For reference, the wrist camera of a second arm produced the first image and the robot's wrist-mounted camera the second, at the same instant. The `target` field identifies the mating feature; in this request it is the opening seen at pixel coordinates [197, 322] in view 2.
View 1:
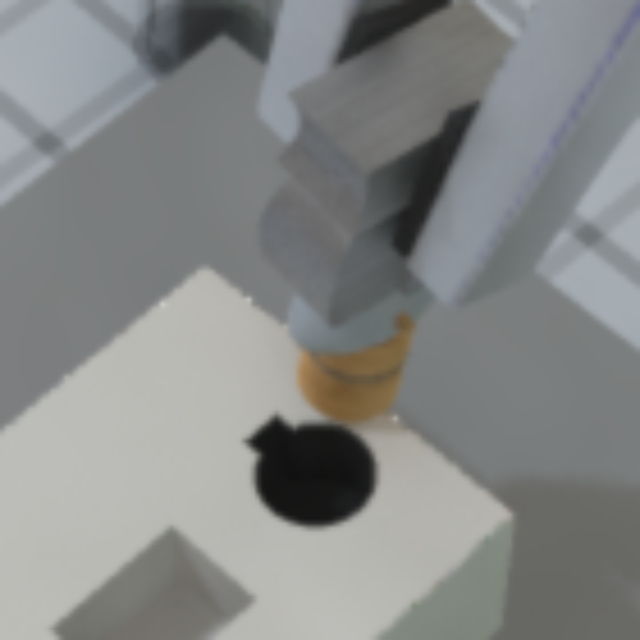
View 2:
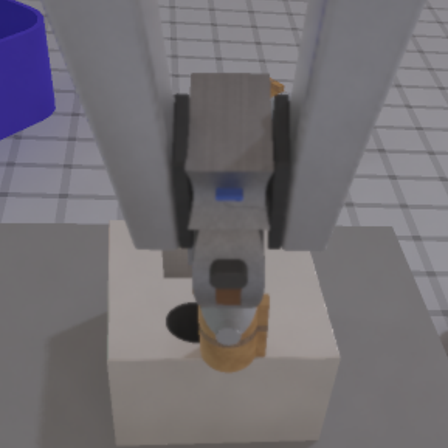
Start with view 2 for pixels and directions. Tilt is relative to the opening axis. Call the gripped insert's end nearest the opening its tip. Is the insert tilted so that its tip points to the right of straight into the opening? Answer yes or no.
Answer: yes

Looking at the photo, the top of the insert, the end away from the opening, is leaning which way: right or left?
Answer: left

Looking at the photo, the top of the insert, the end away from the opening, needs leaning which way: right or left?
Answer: right

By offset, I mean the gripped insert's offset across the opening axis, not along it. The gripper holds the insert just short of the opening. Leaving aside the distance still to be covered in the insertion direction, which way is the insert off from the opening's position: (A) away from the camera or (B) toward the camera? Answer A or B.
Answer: B

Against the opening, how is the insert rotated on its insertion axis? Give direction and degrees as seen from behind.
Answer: Clockwise 6°

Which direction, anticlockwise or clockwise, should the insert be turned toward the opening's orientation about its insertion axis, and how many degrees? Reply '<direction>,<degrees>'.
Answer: anticlockwise,6

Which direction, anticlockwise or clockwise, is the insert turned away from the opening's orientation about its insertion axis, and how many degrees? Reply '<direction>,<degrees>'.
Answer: clockwise,6

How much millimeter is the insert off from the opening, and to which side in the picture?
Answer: 7.4 mm to the right

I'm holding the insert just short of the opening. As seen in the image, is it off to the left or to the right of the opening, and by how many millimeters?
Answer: To the right, 7.4 mm

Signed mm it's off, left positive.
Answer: -7.4 mm

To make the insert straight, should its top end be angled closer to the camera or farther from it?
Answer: It should be angled farther from the camera.

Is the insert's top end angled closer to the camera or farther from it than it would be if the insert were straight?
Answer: It's angled closer to the camera.

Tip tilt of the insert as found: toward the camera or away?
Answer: As found, the tip is tilted 8° away from the camera.
